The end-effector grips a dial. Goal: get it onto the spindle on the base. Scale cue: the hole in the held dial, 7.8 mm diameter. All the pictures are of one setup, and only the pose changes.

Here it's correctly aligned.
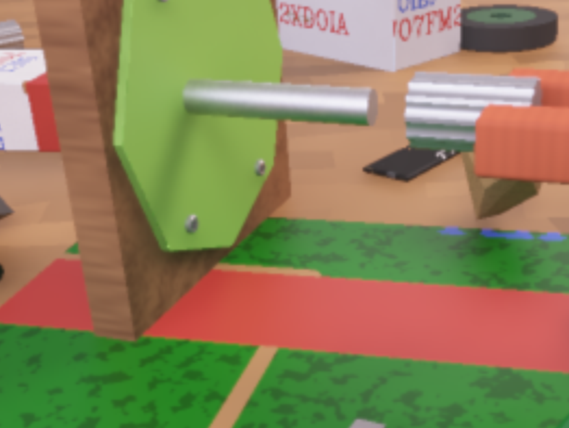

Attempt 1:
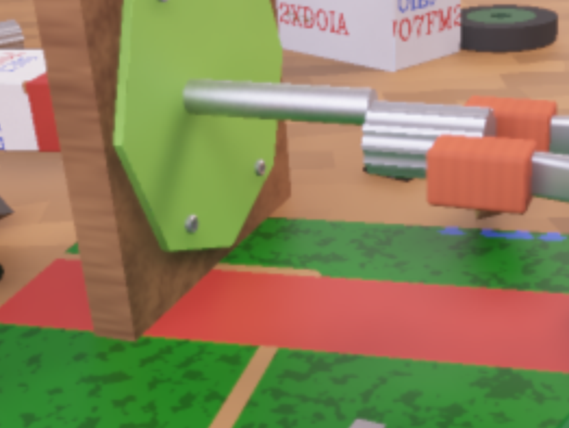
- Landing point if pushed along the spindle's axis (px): [373, 137]
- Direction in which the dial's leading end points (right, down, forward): [-0.95, -0.10, 0.31]

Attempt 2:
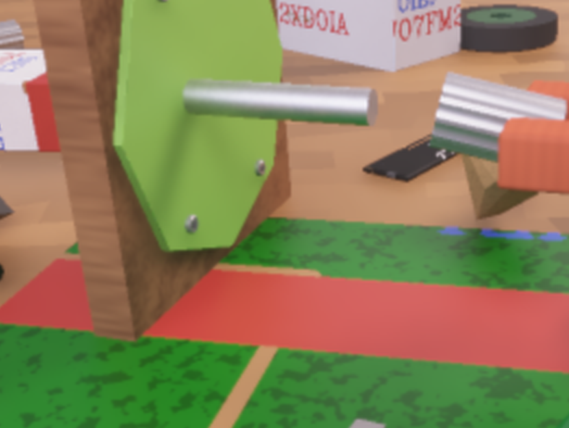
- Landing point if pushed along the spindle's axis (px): [374, 105]
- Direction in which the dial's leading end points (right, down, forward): [-0.97, -0.24, 0.04]

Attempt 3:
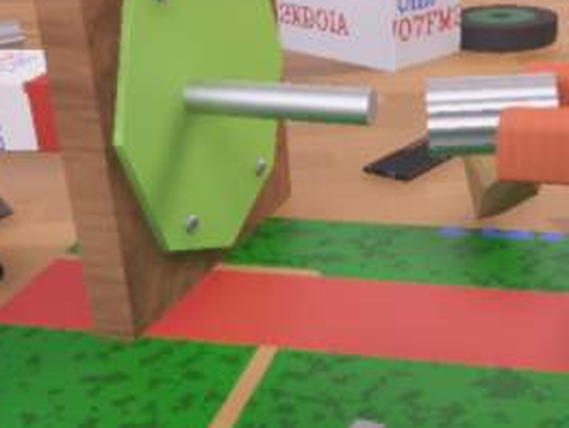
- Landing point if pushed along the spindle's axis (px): [364, 114]
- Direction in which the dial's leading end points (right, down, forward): [-1.00, 0.04, 0.09]

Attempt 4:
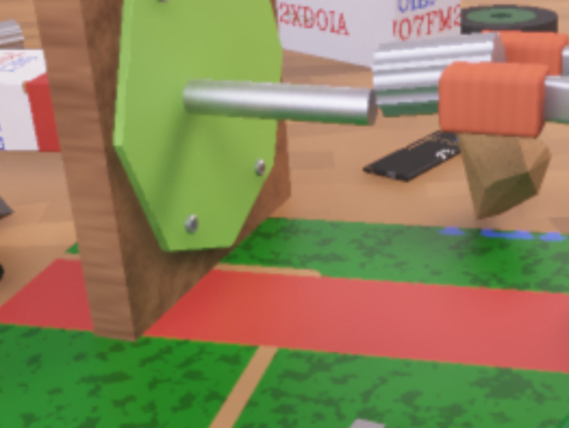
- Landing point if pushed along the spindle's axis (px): [379, 80]
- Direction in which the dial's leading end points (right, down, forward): [-0.94, 0.01, 0.35]

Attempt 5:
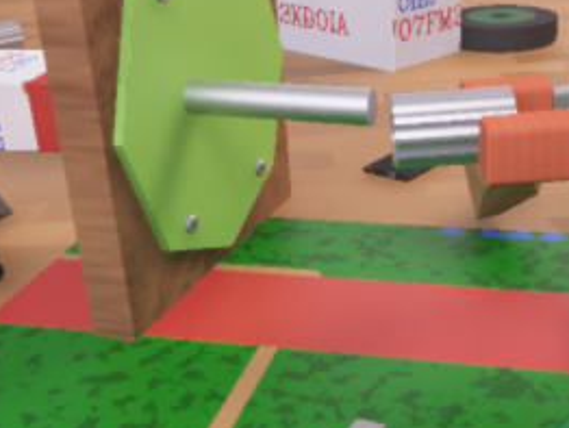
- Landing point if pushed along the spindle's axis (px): [371, 130]
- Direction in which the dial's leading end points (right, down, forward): [-1.00, 0.08, -0.02]

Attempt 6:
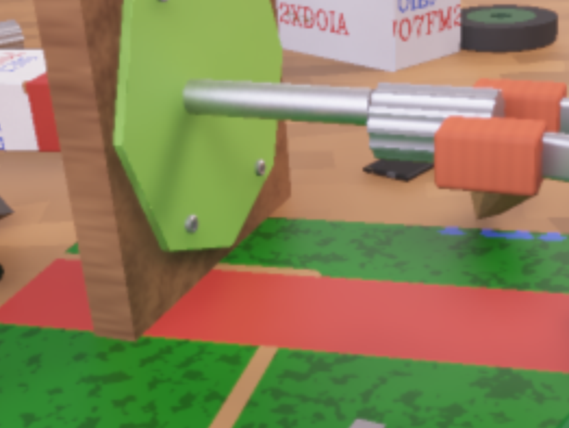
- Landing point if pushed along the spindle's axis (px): [368, 120]
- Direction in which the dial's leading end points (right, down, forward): [-0.95, -0.10, 0.31]

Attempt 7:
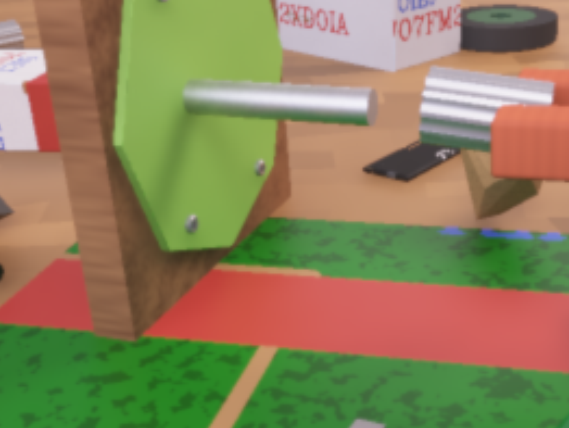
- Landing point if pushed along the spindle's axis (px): [371, 101]
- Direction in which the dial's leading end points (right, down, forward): [-0.97, -0.17, 0.18]
